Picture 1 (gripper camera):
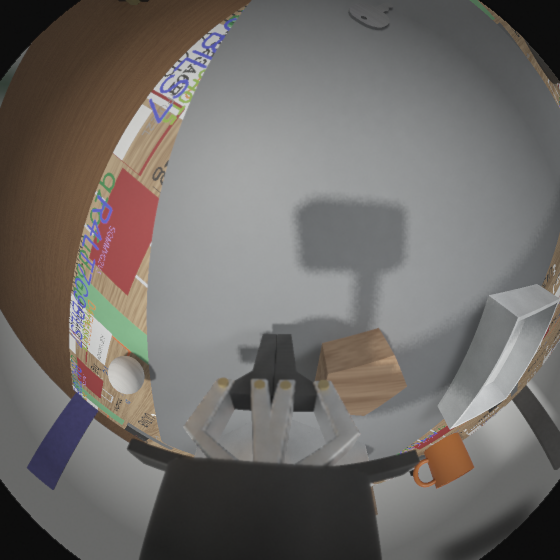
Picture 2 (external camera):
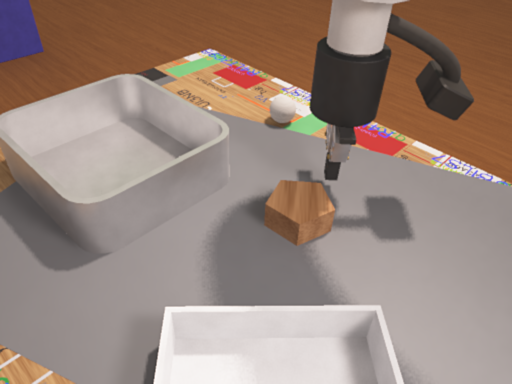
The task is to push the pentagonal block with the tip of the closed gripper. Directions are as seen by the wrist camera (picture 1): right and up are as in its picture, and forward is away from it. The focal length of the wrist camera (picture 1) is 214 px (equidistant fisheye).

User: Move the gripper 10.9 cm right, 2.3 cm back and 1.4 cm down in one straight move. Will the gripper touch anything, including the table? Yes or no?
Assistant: Yes
